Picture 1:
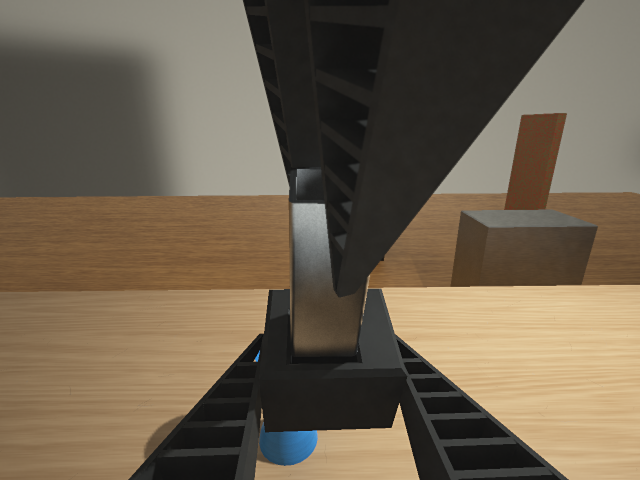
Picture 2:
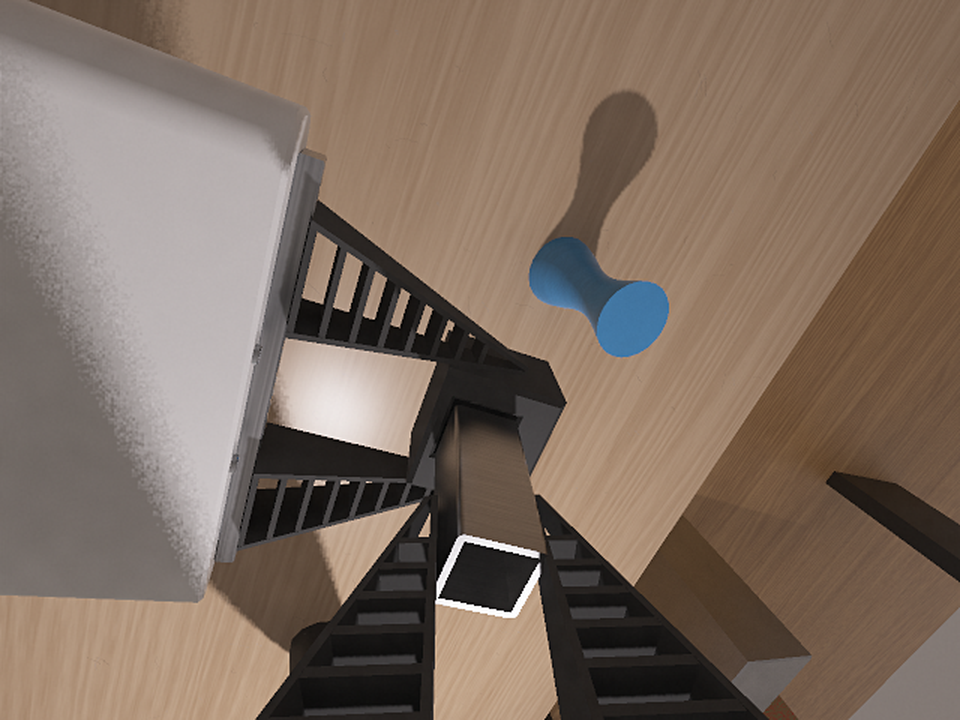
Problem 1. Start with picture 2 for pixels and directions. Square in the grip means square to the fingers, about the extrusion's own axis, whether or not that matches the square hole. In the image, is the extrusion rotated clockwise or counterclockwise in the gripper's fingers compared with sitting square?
clockwise
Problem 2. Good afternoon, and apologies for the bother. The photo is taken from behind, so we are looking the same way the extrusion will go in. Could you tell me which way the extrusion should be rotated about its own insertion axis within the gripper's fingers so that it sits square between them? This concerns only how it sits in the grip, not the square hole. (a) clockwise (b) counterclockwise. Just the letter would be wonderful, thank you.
b
